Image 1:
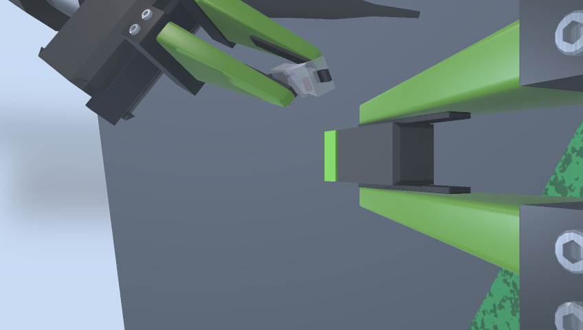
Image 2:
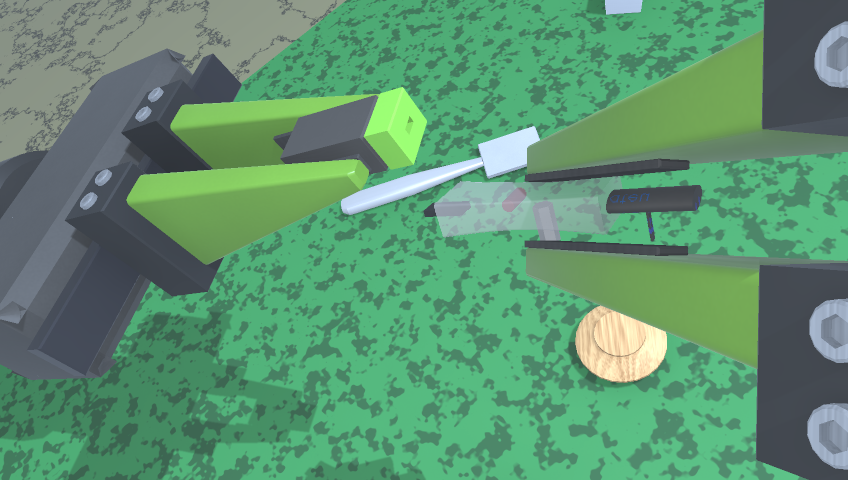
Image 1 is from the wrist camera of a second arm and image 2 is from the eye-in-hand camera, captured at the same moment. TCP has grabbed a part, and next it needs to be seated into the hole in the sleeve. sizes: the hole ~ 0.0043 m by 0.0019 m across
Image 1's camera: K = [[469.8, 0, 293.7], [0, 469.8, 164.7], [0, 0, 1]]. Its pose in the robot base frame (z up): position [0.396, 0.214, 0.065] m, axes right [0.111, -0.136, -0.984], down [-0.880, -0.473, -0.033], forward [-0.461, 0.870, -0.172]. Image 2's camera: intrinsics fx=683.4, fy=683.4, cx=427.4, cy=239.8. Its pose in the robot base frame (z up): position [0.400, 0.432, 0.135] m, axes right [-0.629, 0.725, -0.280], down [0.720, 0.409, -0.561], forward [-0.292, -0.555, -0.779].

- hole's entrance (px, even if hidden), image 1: [341, 156]
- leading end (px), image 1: [328, 75]
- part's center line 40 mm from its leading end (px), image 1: [281, 80]
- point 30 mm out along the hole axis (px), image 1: [298, 157]
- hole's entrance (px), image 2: [409, 125]
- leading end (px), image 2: [428, 209]
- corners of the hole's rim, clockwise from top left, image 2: [409, 115], [413, 121], [409, 135], [405, 129]
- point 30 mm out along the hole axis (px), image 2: [529, 94]
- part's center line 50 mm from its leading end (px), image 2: [684, 198]
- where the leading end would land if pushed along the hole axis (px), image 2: [384, 217]
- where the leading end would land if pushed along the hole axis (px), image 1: [346, 68]

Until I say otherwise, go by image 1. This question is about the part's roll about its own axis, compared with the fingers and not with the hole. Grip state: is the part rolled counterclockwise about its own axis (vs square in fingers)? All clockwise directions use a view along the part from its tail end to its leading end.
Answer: yes

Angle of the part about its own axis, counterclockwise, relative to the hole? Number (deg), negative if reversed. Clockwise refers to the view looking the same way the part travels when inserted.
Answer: -27

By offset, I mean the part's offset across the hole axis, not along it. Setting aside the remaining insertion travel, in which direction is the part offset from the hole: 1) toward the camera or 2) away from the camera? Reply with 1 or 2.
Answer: 2

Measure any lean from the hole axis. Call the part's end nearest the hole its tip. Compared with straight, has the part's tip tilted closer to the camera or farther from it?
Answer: Closer to the camera.

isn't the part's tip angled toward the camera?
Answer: yes

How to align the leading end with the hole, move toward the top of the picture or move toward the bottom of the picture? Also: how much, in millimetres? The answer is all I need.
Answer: down, 25 mm

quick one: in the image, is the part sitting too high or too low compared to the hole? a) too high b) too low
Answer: a

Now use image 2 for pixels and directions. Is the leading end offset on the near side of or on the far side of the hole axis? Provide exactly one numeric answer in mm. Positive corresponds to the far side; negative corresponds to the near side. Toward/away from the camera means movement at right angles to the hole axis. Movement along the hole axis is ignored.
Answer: -18

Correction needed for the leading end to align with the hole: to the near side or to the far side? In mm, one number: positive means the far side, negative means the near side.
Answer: 18
